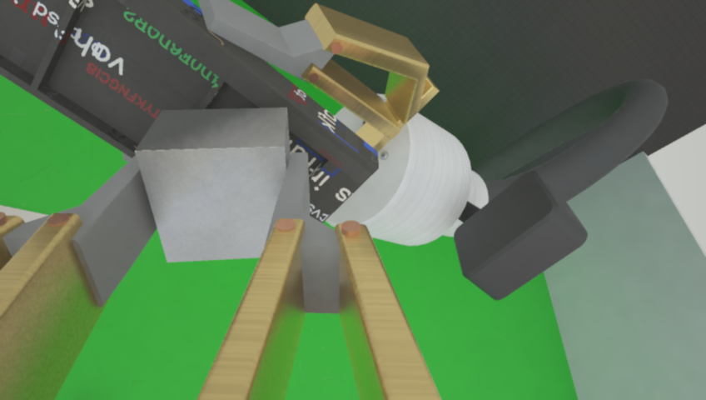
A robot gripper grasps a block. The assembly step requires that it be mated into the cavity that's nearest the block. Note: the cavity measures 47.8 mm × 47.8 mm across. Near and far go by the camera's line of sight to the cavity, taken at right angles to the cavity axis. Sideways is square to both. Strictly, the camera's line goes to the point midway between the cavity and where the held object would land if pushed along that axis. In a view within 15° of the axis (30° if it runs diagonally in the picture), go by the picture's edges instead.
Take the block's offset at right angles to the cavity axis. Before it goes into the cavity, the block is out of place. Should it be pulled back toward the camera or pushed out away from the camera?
Pushed out

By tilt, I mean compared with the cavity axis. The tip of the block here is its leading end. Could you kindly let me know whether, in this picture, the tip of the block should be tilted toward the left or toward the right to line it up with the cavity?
The tip should be tilted toward the right.

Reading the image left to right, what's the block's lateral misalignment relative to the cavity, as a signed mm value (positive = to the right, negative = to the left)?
-3.9 mm
